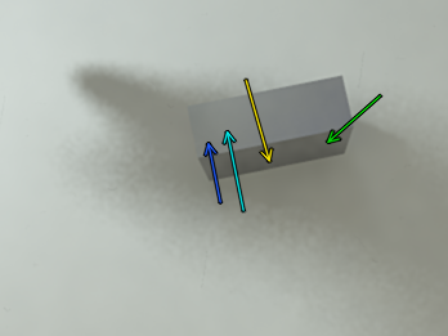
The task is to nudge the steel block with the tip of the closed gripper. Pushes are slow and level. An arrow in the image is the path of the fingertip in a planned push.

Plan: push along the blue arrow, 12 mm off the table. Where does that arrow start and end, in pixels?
From [220, 202] to [208, 143]

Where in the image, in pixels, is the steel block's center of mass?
[271, 131]

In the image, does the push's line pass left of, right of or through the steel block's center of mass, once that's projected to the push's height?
Left of it

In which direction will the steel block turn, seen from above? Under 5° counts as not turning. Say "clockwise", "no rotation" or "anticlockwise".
clockwise
